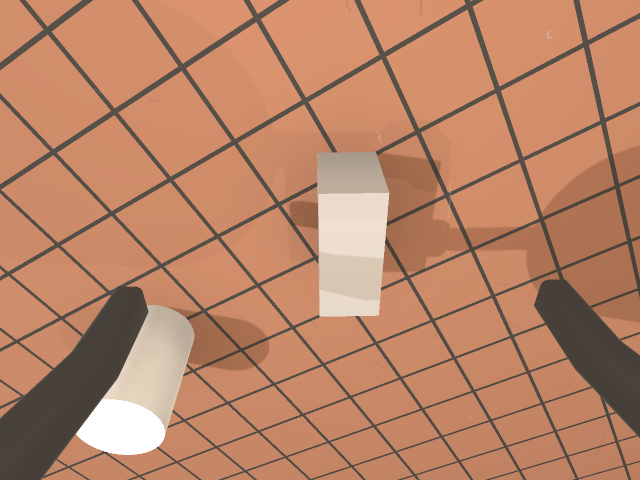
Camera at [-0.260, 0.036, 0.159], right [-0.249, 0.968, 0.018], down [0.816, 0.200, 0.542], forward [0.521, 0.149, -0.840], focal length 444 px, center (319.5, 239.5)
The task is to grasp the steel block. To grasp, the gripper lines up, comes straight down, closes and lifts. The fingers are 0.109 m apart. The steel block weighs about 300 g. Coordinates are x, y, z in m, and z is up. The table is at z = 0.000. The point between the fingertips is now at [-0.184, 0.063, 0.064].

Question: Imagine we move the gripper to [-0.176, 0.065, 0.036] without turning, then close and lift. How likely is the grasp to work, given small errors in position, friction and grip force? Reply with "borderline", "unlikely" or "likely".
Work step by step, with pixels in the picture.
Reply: Open fingertips: [175, 266] and [496, 261]
Their height above the table: 0.036 m
Way in: clear.
Between the pads: nothing. They close 0.002 m short of it.
Answer: unlikely

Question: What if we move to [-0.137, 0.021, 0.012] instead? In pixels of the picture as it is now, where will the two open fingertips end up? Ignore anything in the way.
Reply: [74, 284] and [336, 280]

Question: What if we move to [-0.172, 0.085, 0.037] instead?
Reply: [231, 288] and [543, 283]

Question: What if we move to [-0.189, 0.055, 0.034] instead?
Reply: [148, 225] and [483, 220]
